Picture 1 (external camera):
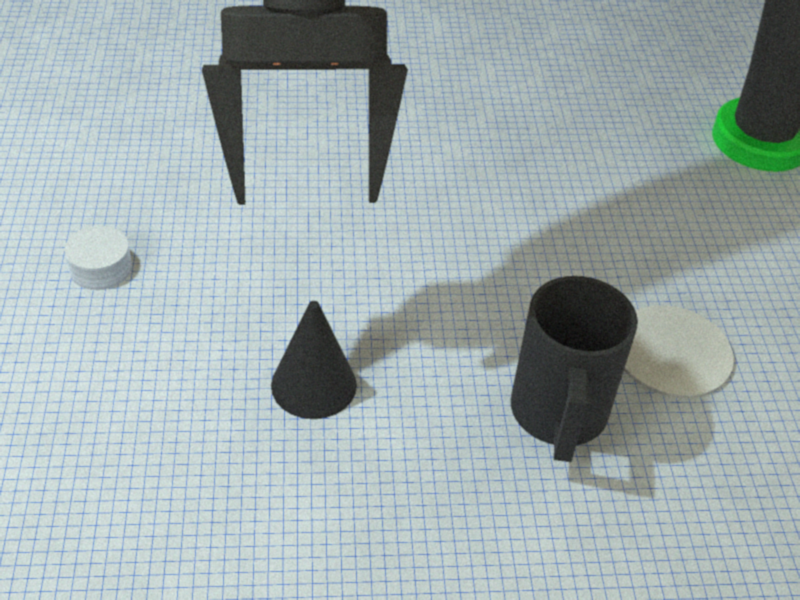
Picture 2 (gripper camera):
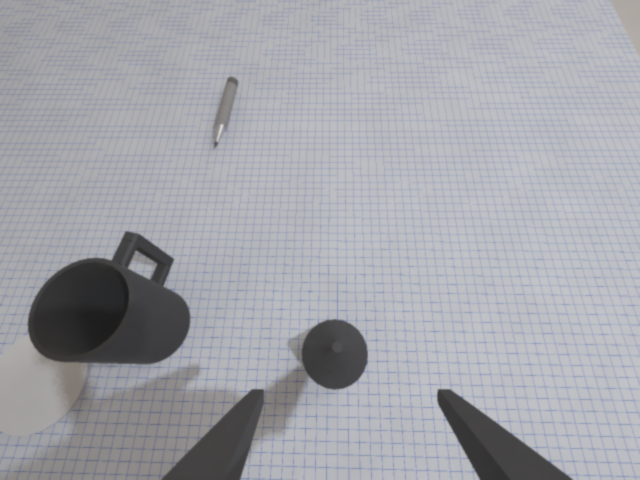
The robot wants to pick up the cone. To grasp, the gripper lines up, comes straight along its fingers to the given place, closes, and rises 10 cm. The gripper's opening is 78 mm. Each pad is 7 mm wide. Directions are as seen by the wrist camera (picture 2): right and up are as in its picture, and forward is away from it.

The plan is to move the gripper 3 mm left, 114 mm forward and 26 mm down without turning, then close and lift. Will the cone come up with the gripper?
Yes.
